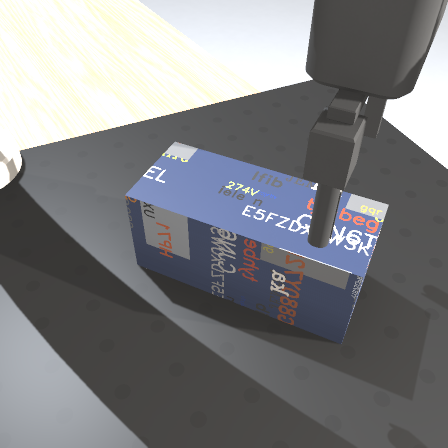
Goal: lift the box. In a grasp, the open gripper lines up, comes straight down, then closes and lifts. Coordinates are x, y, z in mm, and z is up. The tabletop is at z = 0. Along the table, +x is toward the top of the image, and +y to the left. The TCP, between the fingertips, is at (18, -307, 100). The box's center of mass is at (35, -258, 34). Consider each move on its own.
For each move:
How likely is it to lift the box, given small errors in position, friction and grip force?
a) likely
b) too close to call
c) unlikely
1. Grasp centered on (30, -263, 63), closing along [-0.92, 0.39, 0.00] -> a
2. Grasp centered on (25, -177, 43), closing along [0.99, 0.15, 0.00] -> c
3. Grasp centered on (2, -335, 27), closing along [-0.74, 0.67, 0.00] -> c
